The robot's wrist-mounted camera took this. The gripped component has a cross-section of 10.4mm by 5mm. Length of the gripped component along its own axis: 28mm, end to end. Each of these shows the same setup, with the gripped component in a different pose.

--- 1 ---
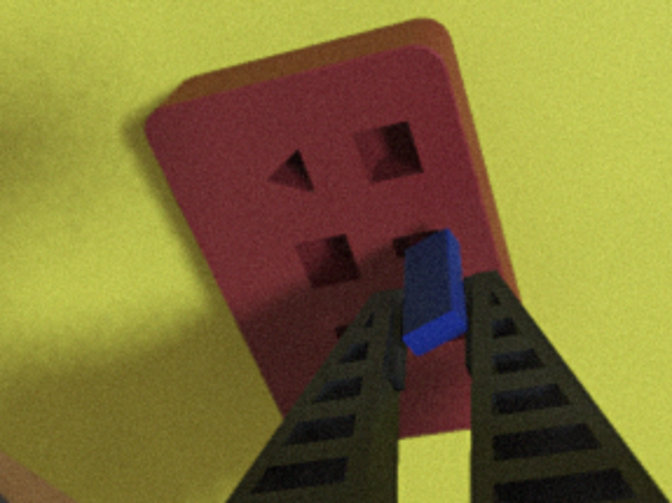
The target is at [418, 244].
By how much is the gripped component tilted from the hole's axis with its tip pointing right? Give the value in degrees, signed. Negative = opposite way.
-5
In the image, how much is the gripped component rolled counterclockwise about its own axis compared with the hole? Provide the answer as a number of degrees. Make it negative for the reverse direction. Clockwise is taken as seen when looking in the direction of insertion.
+17
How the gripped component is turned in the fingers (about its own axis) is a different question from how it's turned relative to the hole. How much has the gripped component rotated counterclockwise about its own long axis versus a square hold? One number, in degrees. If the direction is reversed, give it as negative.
+17
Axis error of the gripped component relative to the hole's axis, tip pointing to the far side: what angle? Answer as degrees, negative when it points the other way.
+2
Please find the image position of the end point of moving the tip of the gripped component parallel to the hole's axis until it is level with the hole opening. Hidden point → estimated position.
[434, 229]
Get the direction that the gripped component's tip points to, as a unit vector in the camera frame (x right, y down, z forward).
[-0.01, -0.48, 0.88]

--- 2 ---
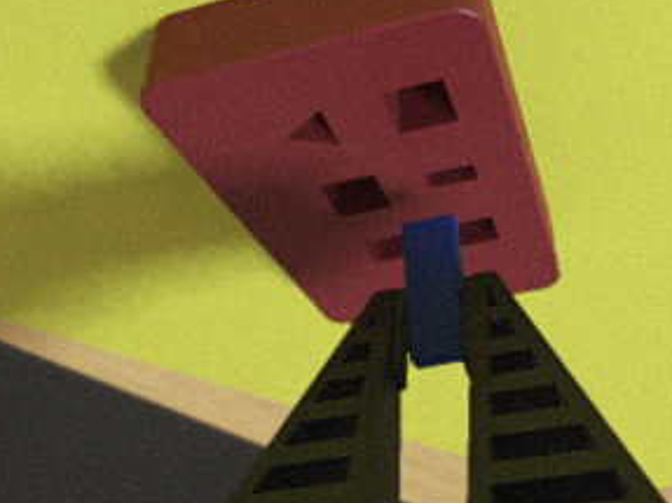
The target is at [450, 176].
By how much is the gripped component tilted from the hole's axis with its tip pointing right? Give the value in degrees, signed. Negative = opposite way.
-1
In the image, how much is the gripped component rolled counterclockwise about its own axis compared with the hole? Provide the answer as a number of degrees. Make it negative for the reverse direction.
0
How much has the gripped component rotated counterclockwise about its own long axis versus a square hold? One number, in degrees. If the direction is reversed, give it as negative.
0
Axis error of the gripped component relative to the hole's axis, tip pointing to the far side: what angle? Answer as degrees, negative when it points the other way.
-1
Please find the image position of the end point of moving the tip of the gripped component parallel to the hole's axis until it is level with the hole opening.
[426, 177]
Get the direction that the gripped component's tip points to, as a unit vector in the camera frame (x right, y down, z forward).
[-0.07, -0.83, 0.56]

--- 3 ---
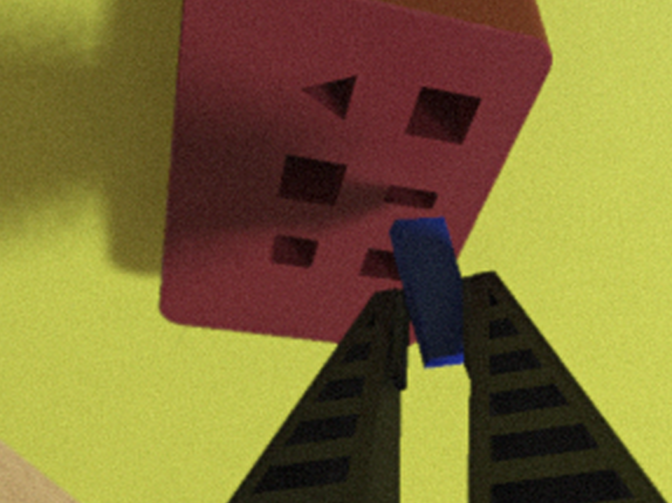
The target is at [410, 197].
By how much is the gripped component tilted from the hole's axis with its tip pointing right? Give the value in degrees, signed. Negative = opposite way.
-10
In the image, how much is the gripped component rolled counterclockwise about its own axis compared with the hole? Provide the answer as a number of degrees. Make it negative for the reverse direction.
+1
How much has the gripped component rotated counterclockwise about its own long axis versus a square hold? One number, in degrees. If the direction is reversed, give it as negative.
-34
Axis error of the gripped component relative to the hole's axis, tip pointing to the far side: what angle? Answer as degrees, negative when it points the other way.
-14
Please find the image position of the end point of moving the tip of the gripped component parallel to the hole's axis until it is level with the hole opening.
[414, 189]
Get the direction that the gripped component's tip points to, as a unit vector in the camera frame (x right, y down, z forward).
[-0.24, -0.84, 0.49]

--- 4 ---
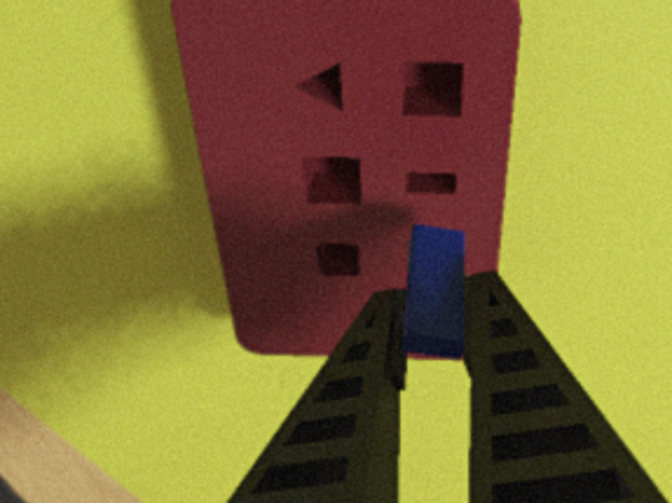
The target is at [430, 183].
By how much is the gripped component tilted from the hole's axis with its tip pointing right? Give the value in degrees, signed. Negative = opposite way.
0
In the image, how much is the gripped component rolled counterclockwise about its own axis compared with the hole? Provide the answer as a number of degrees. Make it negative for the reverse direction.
-10
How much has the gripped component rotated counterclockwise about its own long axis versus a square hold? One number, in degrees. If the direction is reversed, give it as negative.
-27
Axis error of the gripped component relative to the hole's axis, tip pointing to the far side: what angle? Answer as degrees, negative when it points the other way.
-3
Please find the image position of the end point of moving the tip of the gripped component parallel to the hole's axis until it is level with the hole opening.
[437, 199]
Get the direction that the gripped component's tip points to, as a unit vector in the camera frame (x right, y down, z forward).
[0.03, -0.65, 0.76]

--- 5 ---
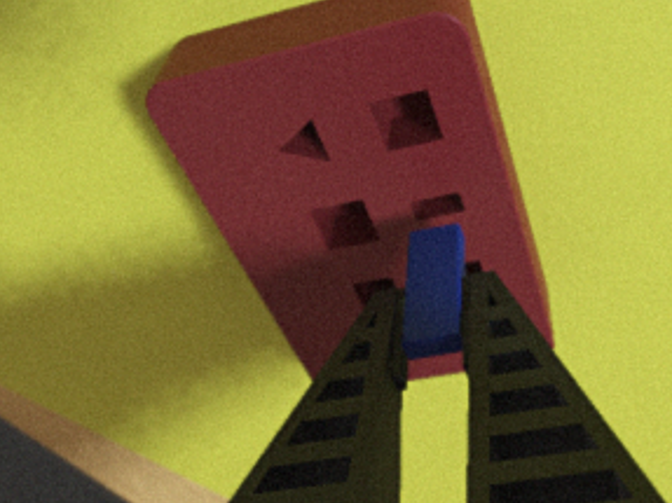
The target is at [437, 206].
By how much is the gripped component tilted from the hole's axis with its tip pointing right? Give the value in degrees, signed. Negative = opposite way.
0
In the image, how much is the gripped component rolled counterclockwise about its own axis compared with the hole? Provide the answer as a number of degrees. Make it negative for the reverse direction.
0
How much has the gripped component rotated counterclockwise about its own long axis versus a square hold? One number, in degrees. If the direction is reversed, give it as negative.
0
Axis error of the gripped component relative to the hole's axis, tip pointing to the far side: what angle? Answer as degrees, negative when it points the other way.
0
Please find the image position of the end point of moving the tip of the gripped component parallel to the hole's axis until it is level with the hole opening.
[437, 206]
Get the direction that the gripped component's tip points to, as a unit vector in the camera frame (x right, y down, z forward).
[0.03, -0.65, 0.76]

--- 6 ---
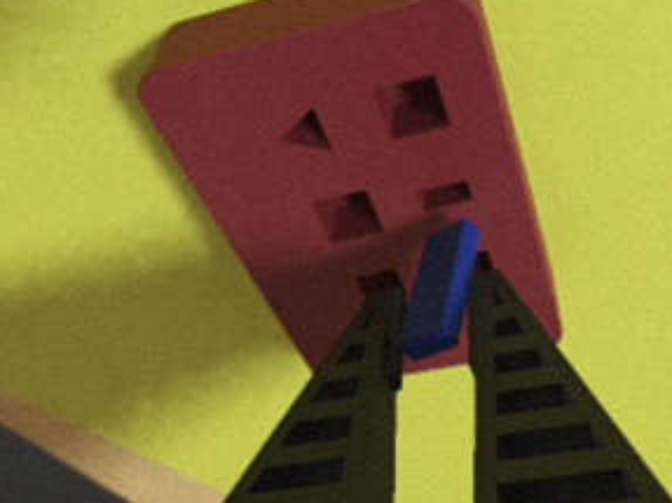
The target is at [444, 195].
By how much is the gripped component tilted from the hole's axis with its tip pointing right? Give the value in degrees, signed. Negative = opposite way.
+11
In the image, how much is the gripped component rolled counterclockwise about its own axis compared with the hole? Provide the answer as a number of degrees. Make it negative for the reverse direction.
+23
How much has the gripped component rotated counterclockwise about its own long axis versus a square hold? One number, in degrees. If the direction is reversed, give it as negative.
+23
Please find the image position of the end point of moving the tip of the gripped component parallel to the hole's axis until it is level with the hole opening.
[451, 212]
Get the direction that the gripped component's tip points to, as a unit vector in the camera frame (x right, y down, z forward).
[0.19, -0.65, 0.73]

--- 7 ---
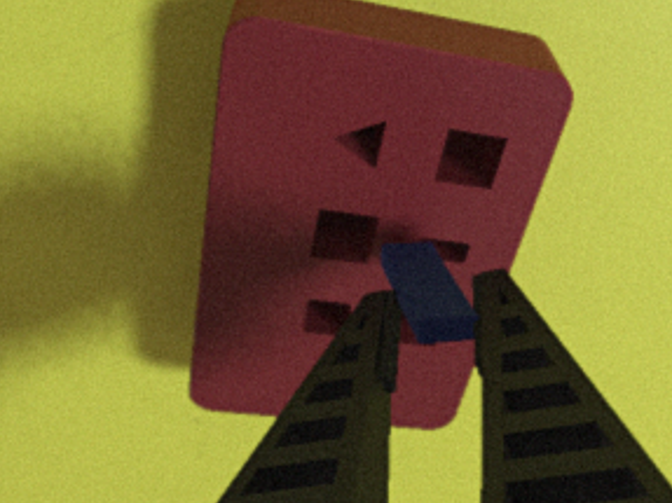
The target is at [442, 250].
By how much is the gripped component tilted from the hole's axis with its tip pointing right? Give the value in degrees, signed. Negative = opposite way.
-12
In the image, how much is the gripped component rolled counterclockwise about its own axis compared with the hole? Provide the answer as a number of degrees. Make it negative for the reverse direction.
+6
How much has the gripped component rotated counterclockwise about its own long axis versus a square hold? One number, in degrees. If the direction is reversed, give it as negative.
-22
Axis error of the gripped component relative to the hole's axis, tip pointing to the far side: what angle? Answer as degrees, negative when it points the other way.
+8
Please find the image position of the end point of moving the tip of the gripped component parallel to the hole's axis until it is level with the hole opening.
[405, 247]
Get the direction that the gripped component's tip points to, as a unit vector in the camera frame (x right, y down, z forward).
[-0.27, -0.41, 0.87]

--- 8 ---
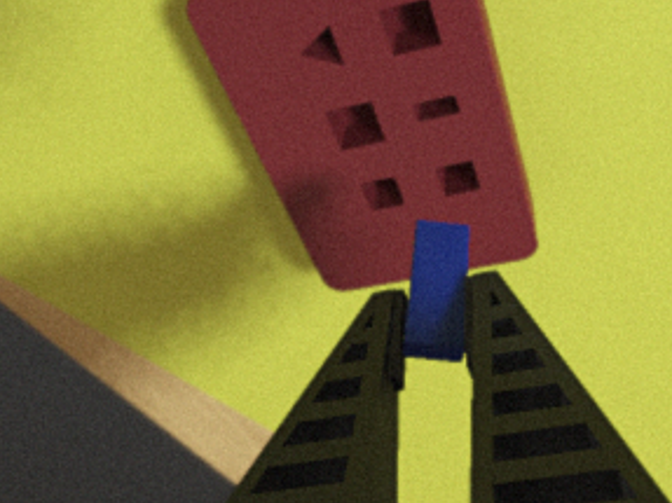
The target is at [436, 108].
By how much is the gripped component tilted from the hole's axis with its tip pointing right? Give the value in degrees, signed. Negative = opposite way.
+2
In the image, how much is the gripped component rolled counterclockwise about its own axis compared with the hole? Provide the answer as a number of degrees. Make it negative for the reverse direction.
-21
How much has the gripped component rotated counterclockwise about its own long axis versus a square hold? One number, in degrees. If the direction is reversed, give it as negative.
-21
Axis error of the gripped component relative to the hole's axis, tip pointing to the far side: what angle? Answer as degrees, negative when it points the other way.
-7
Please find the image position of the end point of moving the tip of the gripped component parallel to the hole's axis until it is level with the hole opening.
[443, 110]
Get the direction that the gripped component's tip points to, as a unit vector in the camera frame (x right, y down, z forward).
[0.07, -0.73, 0.68]
